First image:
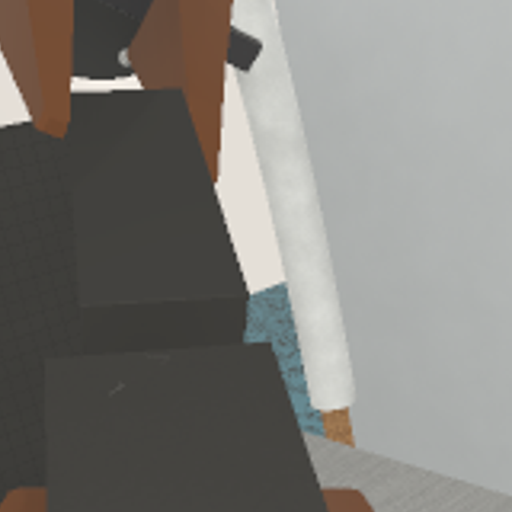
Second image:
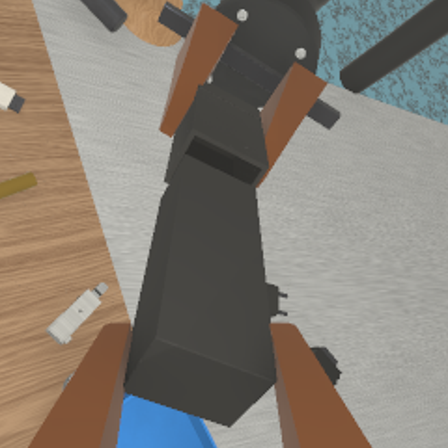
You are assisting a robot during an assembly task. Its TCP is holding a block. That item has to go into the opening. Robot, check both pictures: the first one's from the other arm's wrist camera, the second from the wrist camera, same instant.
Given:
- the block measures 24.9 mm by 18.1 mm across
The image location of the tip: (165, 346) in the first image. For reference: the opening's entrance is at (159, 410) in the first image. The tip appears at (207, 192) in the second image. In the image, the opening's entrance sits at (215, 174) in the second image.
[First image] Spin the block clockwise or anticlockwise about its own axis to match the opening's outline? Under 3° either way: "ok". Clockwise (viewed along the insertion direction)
ok
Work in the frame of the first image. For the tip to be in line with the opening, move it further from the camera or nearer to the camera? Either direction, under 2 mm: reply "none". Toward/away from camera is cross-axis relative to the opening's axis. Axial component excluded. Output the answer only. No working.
none
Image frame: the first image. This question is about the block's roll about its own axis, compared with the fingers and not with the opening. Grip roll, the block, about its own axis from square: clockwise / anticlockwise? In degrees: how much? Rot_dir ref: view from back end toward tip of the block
clockwise, 27°
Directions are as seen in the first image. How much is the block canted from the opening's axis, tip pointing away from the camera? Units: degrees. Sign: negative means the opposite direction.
0
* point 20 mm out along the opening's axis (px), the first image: (144, 319)
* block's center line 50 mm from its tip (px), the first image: (134, 181)
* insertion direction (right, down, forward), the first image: [0.14, 0.65, -0.74]
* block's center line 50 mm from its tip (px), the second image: (201, 301)
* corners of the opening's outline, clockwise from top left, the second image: (194, 135), (262, 169), (234, 210), (170, 180)
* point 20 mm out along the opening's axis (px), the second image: (214, 205)
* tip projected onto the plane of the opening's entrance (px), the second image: (208, 172)
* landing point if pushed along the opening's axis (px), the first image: (176, 411)
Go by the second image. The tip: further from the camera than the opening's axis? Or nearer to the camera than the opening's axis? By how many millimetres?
nearer, 0.7 mm
